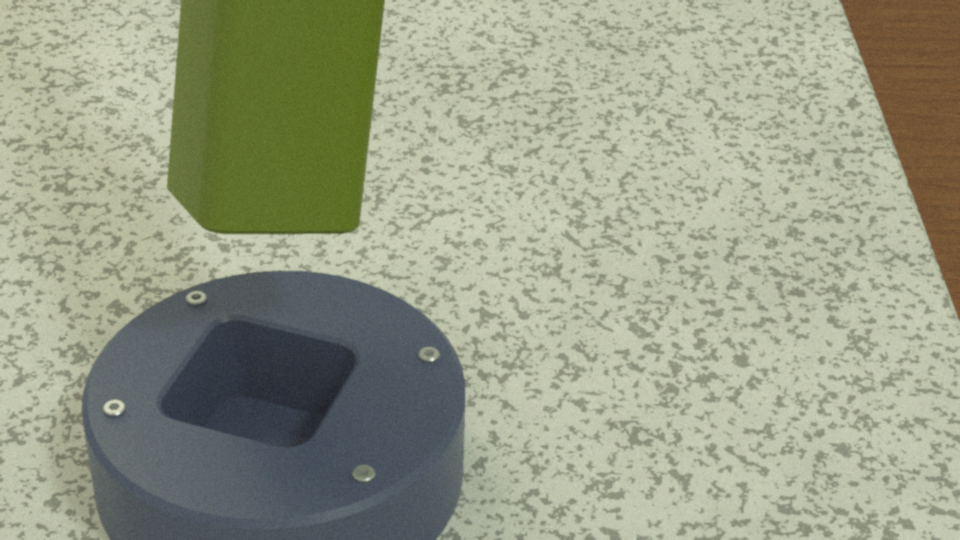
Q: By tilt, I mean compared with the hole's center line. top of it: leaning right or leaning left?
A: right
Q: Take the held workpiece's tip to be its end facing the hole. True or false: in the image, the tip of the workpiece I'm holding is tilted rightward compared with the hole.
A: False
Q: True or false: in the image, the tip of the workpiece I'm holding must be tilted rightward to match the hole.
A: True
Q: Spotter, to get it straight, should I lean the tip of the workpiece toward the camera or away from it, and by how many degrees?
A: Away from the camera, 19°
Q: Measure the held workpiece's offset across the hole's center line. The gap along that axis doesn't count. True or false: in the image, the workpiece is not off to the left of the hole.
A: True
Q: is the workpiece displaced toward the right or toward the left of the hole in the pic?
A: toward the right
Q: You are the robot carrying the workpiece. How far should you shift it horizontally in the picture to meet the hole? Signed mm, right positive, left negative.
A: -3 mm
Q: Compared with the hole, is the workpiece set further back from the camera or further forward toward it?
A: Further back
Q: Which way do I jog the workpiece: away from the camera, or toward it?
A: toward
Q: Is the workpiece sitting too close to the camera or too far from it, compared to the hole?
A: Too far
